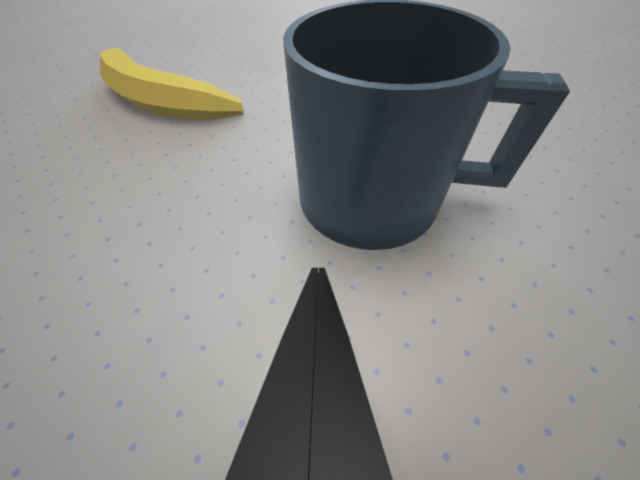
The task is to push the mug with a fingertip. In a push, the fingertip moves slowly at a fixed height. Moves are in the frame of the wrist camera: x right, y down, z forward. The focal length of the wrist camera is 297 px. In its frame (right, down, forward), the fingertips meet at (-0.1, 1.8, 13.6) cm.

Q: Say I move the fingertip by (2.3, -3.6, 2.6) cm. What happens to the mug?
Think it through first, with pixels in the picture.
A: The push goes from (318, 280) to (361, 208).
In the picture, it goes mostly up.
The center of mass is at (387, 145). Projected to the push's height, it's at (379, 184).
The push's line passes through the center of mass.
Pushing up, through the center of mass, slides it with almost no turn.
Answer: It slides along with almost no turn.
